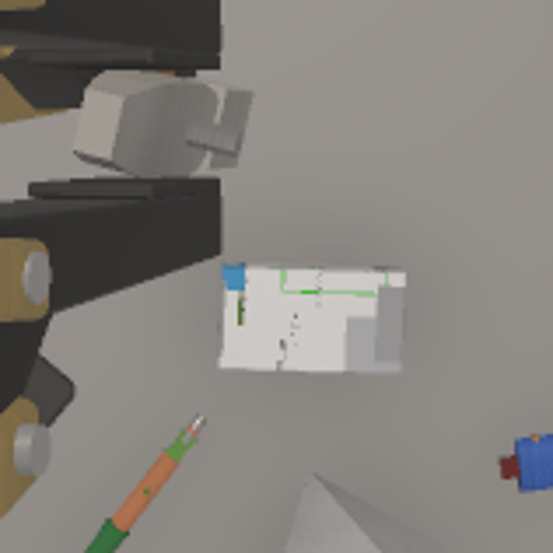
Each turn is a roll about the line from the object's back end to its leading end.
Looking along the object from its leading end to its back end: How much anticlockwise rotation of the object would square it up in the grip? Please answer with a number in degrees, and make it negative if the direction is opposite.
-14
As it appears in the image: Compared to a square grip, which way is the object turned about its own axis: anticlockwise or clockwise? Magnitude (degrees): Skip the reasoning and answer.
clockwise, 14°
